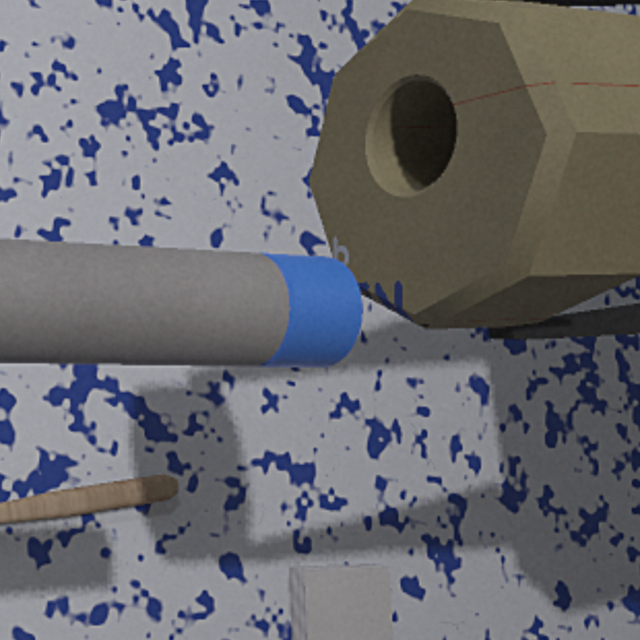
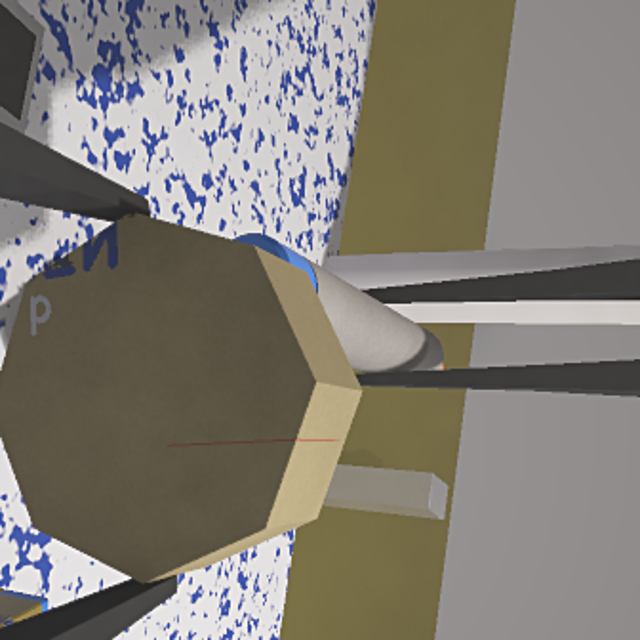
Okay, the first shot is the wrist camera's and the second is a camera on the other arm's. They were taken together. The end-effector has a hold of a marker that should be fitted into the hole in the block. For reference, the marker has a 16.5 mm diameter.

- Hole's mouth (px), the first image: [408, 136]
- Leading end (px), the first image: [326, 312]
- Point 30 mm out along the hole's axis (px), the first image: [237, 132]
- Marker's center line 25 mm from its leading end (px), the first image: [180, 307]
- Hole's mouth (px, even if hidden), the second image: [206, 427]
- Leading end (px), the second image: [245, 278]
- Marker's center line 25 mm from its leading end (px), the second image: [300, 304]
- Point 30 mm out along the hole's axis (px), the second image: [274, 430]
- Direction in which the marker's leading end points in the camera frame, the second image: [-0.54, -0.07, -0.84]
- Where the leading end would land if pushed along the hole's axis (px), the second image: [205, 261]
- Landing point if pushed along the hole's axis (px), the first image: [417, 309]
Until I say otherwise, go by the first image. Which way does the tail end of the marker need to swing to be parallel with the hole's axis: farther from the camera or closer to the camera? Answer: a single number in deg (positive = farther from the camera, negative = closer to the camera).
3
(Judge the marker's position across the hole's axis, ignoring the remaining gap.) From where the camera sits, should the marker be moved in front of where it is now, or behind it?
behind
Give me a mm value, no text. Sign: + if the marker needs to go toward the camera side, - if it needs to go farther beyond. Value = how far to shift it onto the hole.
-3.2
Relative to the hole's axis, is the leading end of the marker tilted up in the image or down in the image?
Down
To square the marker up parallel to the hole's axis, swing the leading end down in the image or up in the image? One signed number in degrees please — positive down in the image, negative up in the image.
-3
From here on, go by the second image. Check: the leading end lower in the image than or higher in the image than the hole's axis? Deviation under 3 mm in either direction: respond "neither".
Higher
